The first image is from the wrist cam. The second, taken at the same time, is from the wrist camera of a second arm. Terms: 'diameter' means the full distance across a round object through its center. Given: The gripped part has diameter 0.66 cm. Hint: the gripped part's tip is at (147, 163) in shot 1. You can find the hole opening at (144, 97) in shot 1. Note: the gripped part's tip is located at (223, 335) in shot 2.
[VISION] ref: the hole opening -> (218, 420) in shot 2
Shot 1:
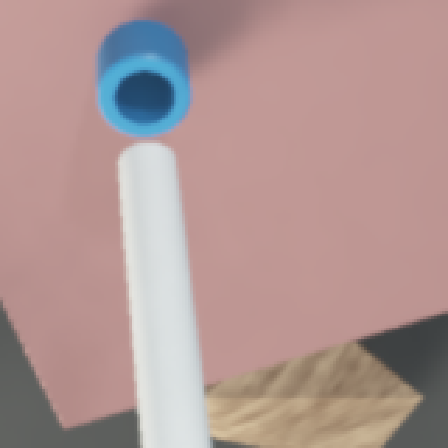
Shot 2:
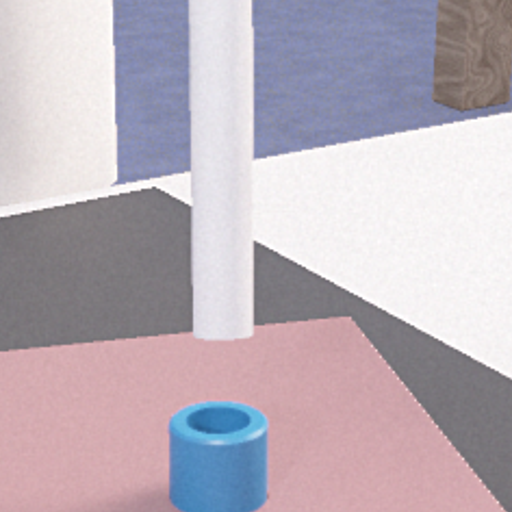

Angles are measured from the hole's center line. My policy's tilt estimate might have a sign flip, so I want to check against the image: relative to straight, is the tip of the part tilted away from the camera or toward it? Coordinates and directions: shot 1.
The tip is tilted toward the camera.

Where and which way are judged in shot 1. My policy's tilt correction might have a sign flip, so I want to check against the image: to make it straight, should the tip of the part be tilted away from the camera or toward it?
The tip should be tilted away from the camera.

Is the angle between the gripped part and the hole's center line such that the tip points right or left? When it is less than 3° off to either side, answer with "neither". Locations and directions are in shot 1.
neither

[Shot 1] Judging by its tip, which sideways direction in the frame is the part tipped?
Left

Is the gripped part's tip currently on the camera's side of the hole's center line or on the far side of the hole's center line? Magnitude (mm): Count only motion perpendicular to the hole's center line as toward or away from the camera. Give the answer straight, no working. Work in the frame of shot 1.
4 mm to the far side

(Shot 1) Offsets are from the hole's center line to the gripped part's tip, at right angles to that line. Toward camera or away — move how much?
4 mm toward the camera.
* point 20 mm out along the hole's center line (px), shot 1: (150, 187)
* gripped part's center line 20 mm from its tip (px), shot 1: (161, 297)
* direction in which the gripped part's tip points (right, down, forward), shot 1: [-0.02, -0.61, 0.79]
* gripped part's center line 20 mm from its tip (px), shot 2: (221, 150)
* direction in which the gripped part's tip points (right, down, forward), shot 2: [0.04, 0.96, 0.27]
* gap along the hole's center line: 9 mm
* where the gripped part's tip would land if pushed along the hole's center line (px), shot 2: (223, 406)
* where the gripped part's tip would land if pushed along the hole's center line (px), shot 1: (144, 126)

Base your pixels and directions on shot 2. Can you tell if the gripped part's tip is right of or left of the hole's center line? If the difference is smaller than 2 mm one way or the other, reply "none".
none

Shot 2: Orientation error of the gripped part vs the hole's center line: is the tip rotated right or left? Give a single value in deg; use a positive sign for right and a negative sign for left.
0
